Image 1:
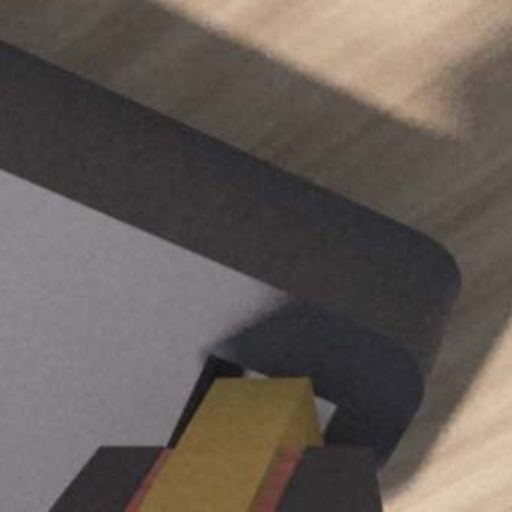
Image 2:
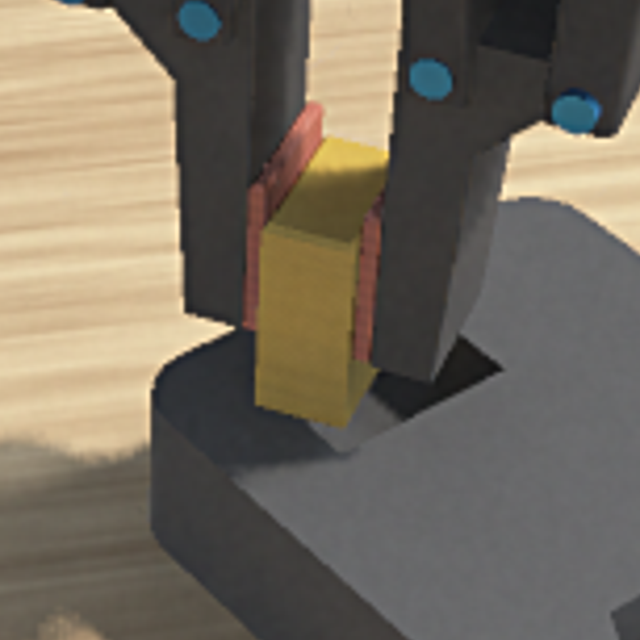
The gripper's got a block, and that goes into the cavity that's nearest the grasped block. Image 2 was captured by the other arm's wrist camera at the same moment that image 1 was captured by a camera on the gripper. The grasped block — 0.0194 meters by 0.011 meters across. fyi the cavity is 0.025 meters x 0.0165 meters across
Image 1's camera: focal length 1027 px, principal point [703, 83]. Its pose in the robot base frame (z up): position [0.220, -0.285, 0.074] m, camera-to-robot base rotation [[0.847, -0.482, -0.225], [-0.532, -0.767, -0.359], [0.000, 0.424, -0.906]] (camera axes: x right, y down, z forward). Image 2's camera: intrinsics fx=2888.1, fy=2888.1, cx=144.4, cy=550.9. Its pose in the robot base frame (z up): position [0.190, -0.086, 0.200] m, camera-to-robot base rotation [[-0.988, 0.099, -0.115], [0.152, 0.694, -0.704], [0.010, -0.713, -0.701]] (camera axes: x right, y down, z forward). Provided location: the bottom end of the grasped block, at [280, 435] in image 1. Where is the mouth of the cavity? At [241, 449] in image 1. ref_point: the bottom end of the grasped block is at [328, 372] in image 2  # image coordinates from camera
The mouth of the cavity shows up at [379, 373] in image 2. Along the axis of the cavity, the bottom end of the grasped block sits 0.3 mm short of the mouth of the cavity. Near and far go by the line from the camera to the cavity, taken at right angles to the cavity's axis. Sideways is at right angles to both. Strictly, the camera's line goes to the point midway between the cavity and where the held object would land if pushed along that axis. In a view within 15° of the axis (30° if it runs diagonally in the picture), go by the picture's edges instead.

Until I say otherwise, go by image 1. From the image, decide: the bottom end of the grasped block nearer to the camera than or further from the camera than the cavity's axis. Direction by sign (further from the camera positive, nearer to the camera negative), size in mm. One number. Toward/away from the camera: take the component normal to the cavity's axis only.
-5
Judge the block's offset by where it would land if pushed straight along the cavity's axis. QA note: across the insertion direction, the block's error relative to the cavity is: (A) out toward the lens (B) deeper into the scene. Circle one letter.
A
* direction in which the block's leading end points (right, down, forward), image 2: [0.00, 0.72, 0.69]
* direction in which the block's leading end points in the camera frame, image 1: [-0.02, -0.43, 0.90]
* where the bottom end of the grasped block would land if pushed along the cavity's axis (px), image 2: [328, 374]
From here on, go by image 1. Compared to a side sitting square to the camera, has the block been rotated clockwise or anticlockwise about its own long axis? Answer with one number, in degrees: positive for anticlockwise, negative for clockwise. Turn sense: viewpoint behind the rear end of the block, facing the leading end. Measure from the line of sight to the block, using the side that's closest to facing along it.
+28.4
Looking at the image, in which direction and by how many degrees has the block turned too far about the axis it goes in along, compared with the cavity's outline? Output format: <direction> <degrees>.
counterclockwise 29.9
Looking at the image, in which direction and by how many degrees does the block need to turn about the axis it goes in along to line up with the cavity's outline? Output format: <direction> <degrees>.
clockwise 29.9
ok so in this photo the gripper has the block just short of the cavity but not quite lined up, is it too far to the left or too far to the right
too far to the right
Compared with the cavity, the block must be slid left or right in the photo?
Left
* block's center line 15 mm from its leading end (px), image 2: [334, 270]
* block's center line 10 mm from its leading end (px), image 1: [248, 500]
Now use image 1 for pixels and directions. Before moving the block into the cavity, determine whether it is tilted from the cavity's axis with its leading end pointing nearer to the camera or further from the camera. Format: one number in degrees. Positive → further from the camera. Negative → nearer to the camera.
-0.1
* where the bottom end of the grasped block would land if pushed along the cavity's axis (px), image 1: [281, 433]
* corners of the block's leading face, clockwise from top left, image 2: [318, 317], [392, 337], [339, 428], [263, 407]
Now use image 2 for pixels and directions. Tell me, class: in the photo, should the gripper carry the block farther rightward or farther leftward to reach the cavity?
It should carry it farther rightward.
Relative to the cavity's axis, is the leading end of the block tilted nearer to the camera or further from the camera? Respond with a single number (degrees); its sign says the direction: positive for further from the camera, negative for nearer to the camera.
-0.9
